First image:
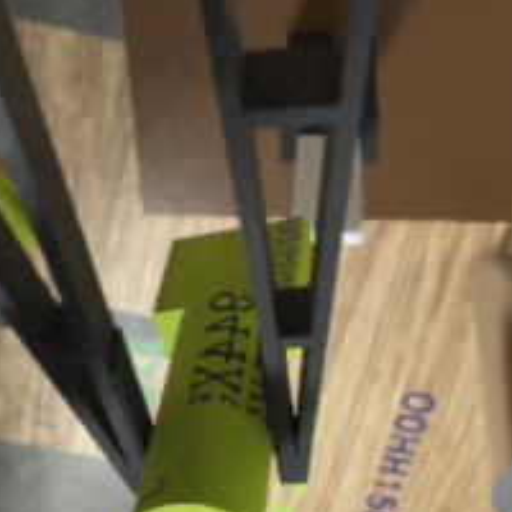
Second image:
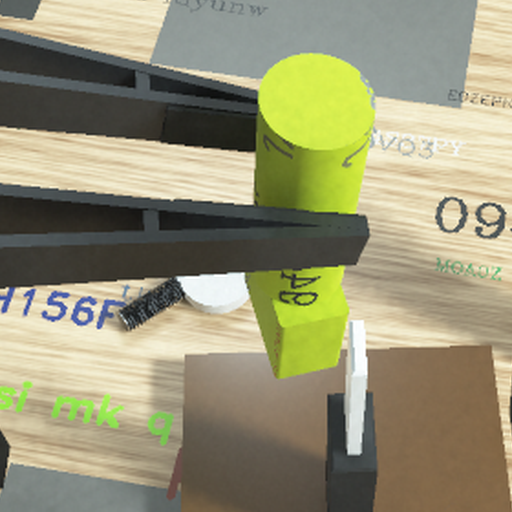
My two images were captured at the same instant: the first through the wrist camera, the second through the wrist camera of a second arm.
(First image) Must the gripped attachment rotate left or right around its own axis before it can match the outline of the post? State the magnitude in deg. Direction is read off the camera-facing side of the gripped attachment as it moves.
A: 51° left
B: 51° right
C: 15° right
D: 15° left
C
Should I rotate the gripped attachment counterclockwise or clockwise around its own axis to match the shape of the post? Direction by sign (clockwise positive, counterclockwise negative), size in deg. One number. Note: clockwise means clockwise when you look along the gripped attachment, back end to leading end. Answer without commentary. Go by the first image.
15
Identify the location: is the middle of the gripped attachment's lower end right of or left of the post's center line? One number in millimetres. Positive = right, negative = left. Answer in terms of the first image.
-12.7
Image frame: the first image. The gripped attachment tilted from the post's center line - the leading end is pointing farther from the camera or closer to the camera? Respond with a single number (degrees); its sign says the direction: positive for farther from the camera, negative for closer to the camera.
-5
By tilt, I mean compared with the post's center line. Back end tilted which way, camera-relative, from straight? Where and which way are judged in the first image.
Away from the camera.
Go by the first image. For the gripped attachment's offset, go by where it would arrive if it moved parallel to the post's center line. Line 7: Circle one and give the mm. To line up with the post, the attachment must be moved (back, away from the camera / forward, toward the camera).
Back, away from the camera, 12.4 mm
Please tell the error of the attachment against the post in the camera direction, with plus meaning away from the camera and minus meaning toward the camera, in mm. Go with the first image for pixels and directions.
-12.4 mm
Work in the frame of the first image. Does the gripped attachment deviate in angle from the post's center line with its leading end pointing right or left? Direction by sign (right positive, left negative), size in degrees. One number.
2
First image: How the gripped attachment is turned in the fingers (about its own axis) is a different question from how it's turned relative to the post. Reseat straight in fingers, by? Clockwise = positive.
+10°
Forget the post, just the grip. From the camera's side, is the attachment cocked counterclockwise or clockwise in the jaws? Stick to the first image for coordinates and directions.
counterclockwise
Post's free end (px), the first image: (326, 236)
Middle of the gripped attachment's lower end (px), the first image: (247, 257)
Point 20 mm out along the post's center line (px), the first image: (325, 297)
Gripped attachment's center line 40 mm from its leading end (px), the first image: (212, 447)
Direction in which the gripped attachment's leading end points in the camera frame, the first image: [0.06, -0.69, 0.72]
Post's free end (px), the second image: (358, 345)
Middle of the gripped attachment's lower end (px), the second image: (290, 320)
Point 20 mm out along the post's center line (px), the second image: (361, 290)
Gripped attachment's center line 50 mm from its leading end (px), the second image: (313, 129)
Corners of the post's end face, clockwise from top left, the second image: (352, 321), (360, 321), (363, 370), (355, 370)
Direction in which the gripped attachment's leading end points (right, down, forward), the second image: [-0.11, 0.43, 0.90]
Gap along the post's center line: 29.5 mm
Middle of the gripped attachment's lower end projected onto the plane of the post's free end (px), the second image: (293, 400)
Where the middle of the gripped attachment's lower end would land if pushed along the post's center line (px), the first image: (259, 168)
